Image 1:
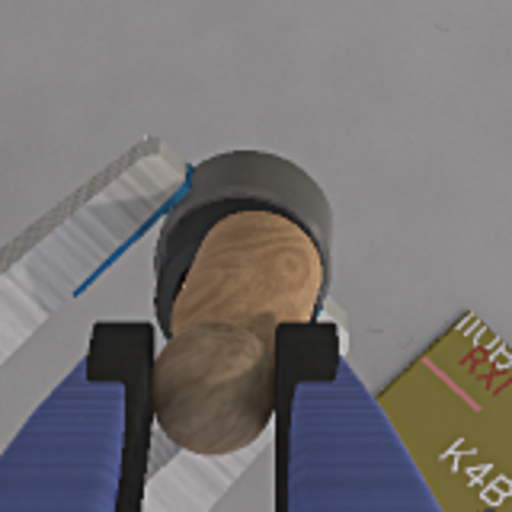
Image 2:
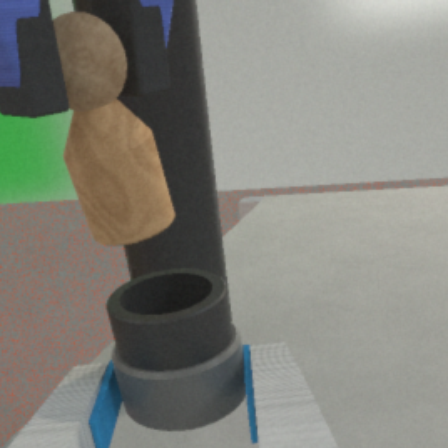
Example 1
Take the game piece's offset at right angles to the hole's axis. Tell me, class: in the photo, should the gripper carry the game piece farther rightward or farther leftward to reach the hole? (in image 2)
It should carry it farther rightward.

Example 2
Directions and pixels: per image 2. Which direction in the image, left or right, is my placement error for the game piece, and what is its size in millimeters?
Left, 3.4 mm

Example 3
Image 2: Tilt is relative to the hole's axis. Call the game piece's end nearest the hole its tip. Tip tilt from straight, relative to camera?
3.2° away from the camera.

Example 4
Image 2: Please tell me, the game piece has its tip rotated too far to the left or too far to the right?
Too far to the right.

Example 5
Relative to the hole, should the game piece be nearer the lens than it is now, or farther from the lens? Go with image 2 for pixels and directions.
Nearer

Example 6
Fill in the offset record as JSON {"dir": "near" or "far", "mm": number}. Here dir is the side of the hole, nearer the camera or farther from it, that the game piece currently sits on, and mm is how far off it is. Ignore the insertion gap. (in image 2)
{"dir": "far", "mm": 11.8}
